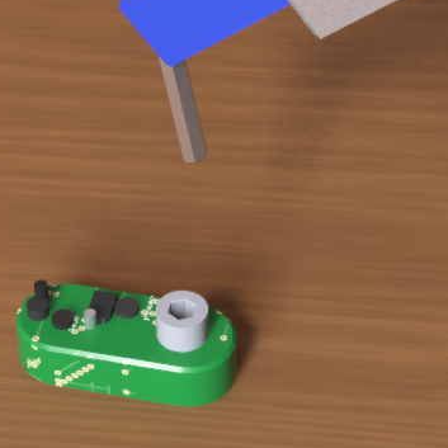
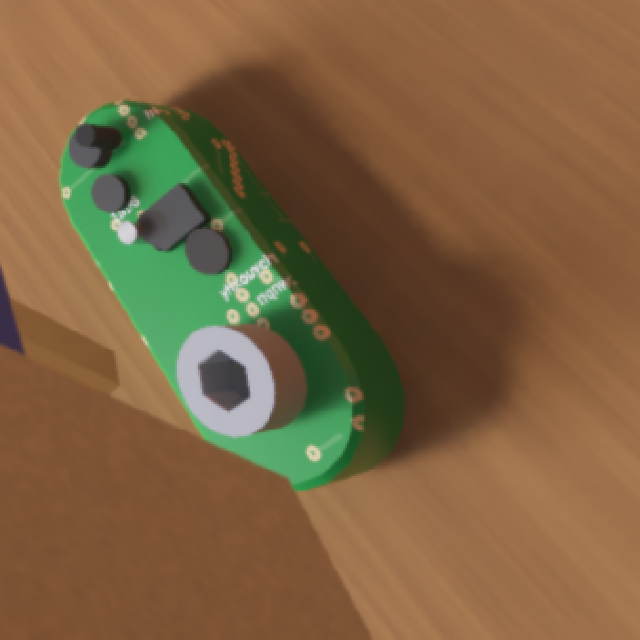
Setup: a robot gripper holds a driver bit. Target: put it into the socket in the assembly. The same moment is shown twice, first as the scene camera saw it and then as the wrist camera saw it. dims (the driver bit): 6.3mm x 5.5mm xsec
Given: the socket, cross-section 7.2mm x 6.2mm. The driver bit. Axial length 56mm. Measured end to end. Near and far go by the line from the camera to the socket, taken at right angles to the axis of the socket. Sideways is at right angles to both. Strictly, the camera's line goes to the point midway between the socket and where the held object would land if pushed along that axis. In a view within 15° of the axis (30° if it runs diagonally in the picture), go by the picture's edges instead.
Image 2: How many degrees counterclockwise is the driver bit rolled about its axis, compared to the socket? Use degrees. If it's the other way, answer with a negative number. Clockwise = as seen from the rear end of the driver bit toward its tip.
12
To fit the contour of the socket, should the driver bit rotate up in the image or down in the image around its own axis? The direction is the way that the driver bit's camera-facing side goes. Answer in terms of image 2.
Down
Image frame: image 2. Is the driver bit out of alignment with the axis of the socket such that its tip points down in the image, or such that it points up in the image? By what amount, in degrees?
Down, 18°
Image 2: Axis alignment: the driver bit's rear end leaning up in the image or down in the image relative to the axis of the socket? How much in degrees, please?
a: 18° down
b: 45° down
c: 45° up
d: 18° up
d
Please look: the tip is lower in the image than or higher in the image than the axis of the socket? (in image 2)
Higher
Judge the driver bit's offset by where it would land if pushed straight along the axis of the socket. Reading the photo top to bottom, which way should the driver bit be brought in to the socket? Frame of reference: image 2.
Toward the bottom
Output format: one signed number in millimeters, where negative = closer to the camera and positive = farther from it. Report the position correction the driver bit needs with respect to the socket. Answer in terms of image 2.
10
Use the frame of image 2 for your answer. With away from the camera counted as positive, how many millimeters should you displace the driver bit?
10 mm
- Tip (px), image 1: (196, 157)
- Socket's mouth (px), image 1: (182, 309)
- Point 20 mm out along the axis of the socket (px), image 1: (181, 250)
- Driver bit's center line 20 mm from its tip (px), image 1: (177, 81)
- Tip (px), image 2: (95, 374)
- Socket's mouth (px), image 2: (224, 380)
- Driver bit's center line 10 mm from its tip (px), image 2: (35, 345)
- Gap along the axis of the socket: 41 mm
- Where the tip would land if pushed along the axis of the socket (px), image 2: (290, 353)
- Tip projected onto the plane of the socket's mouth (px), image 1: (197, 283)
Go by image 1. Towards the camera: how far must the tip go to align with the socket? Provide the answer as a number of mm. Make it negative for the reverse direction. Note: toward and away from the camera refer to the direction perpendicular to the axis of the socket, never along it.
9
